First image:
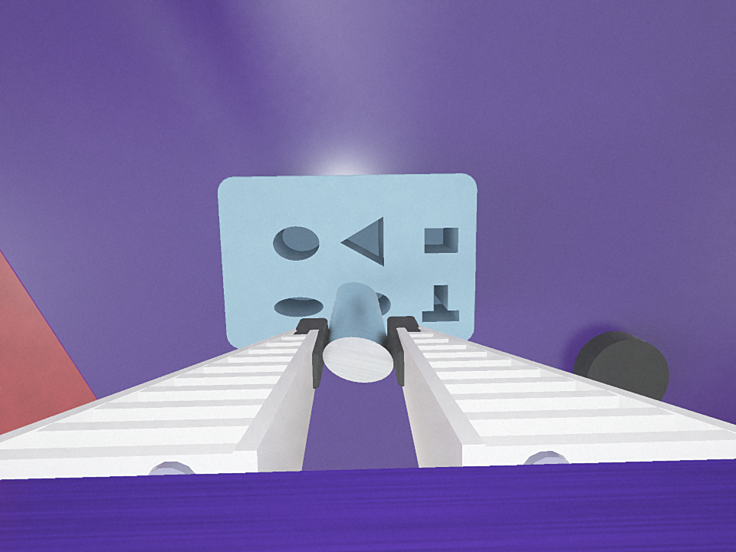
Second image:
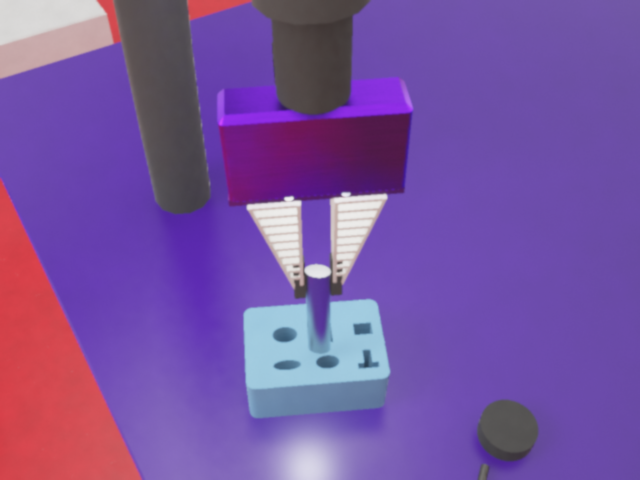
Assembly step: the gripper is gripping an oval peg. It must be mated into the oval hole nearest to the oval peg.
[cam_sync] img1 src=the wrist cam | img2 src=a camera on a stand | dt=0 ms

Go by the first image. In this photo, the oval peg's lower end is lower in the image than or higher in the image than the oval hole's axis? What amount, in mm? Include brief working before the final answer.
Tip at (356,295), oval hole at (370,305)
Gap along the axis ≈ 10.8 mm
Pushed straight in, it lands at (356,290)
Its miss has a component of 14.7 px toward the top of the picture
Scale that way ≈ 2.19 px/mm
Offset = 14.7 / 2.19 = 6.7 mm
So: higher, 6.7 mm
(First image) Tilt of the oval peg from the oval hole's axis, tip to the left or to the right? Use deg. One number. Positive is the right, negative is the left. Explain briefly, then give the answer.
Tip at (356,295)
50 mm back along its center line: (357,321)
If it were straight, that would be at (360,326)
The difference has a component of 3.3 px to the left
At about 3.03 px/mm, that's 3.3 / 3.03 = 1.1 mm
Its rear end leans asin(1.1 / 50) = 1° that way, so its tip points to the right
So: 1
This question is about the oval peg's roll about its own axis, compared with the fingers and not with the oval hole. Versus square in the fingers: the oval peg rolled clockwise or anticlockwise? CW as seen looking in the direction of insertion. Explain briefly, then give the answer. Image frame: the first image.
Across its tip, its midline runs from (336,291) to (377,300)
Square in the fingers, that would run from (336,296) to (377,295)
So it's rolled about 13° clockwise
So: clockwise
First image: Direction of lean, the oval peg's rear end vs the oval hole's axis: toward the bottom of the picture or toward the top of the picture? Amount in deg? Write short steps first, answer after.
Tip at (356,295)
50 mm back along its center line: (357,321)
If it were straight, that would be at (360,326)
The difference has a component of 4.9 px toward the top of the picture
At about 2.94 px/mm, that's 4.9 / 2.94 = 1.7 mm
Its rear end leans asin(1.7 / 50) = 2° that way, so its tip points toward the bottom of the picture
So: up, 2°
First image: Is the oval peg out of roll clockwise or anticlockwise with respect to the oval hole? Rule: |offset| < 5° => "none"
clockwise
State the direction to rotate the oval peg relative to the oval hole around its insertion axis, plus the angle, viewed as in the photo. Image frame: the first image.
counterclockwise, 13°
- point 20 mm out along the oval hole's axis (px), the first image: (372,316)
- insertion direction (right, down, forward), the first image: [-0.05, -0.17, 0.98]
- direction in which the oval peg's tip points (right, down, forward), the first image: [-0.02, -0.14, 0.99]
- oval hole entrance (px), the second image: (327,361)
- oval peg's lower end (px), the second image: (319,347)
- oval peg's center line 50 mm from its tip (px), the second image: (318,308)
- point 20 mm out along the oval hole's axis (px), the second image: (328,348)
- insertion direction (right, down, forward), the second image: [-0.01, 0.66, 0.75]
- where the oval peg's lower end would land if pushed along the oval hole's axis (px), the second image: (319,355)
